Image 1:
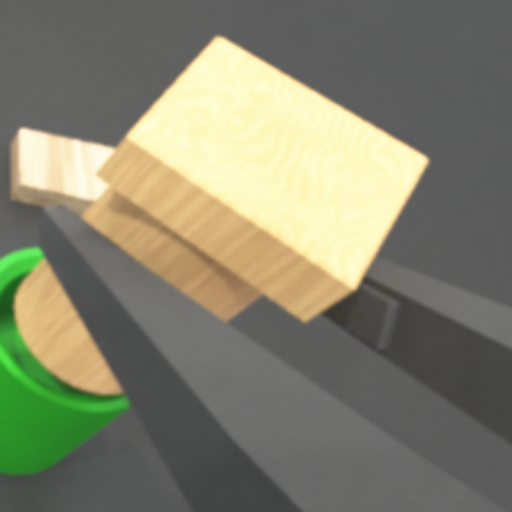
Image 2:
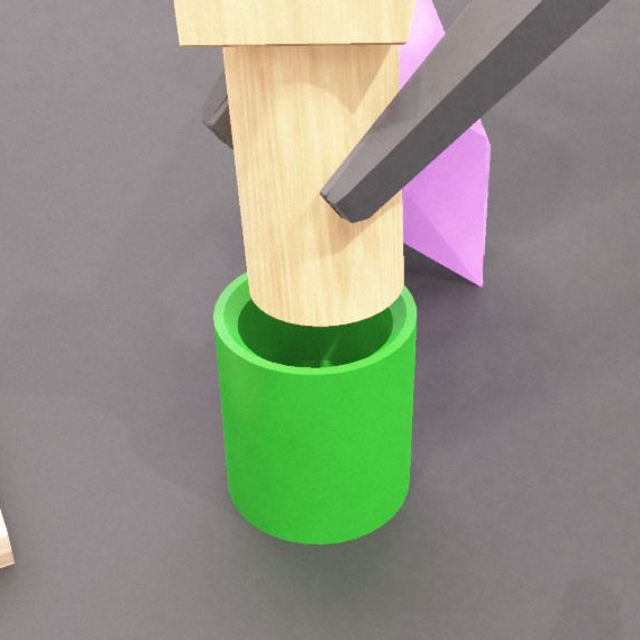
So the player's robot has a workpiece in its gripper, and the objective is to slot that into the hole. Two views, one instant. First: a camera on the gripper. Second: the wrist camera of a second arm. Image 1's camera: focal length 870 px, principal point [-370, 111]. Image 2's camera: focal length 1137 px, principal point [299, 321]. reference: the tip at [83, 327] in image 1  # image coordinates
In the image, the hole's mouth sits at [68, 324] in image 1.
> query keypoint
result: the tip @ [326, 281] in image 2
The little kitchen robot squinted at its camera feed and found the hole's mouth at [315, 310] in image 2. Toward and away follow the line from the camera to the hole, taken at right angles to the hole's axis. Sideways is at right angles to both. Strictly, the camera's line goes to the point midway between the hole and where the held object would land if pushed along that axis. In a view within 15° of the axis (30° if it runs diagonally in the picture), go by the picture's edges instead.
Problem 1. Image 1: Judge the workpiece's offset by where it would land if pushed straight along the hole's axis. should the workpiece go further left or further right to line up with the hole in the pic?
further left

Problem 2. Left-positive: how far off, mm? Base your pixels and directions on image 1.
-1.9 mm

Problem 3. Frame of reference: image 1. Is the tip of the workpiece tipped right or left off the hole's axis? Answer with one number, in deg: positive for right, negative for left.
-1

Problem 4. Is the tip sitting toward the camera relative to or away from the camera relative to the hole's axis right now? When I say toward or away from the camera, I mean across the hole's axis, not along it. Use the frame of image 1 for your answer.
Toward

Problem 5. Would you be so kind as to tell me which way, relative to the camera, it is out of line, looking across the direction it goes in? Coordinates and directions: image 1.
Toward the camera

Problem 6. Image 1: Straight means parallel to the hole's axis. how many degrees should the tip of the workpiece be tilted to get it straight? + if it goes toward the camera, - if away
-3°
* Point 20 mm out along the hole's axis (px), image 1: [121, 270]
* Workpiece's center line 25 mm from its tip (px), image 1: [163, 253]
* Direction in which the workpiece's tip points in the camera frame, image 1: [-0.08, 0.63, 0.77]
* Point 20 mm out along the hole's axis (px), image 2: [312, 197]
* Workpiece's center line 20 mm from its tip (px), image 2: [318, 163]
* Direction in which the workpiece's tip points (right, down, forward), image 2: [0.07, 0.82, 0.56]
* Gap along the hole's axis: 0.42 cm
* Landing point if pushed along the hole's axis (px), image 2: [326, 304]
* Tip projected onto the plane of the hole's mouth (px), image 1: [73, 337]

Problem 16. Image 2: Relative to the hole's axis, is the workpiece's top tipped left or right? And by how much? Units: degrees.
Left, 3 deg

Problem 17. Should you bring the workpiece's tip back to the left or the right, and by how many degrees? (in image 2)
The left, 3°

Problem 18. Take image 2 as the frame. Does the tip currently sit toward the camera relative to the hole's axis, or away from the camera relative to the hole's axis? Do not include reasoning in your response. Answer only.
Away

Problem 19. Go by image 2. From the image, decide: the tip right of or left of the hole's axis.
Right

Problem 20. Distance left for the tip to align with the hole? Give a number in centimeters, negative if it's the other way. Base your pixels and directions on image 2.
0.18
